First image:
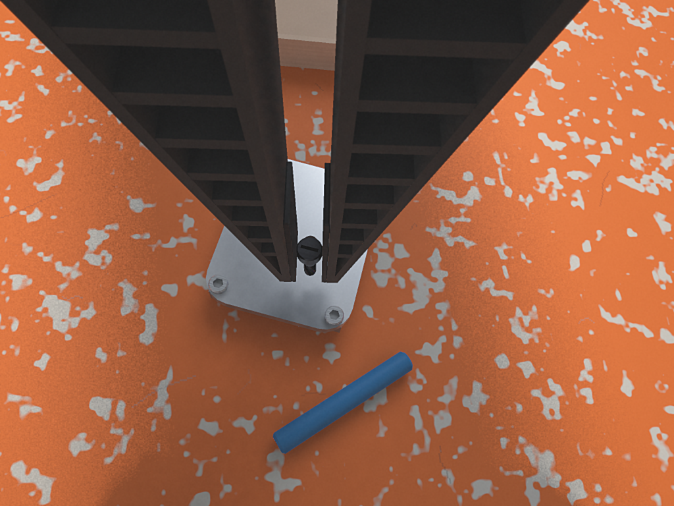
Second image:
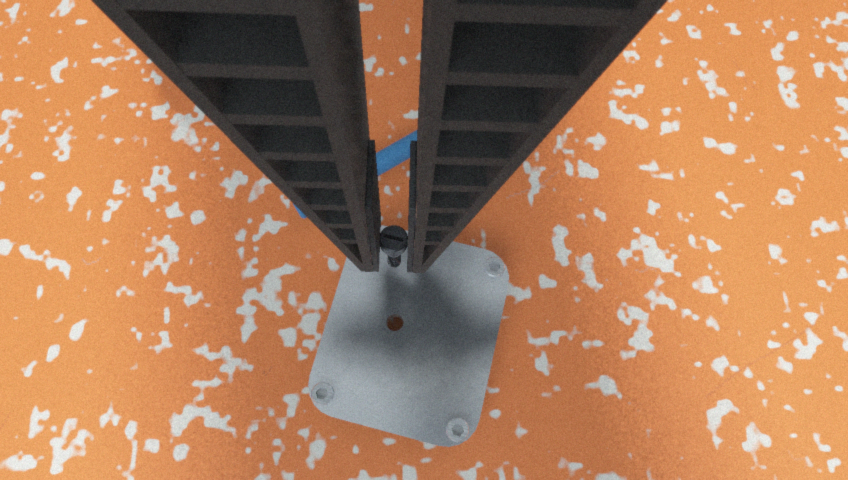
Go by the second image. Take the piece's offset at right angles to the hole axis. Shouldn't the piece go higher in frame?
No
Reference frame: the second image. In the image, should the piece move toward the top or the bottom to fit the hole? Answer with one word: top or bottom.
bottom
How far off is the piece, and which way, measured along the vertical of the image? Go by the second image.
16 mm toward the top
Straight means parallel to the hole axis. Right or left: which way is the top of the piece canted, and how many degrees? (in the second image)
Right, 3 degrees
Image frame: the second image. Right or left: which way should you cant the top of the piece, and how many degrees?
Left, 3 degrees
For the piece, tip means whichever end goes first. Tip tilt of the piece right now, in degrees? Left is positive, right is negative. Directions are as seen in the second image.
+3°
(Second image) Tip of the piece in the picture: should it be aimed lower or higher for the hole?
higher
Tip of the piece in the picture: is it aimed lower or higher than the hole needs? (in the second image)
lower
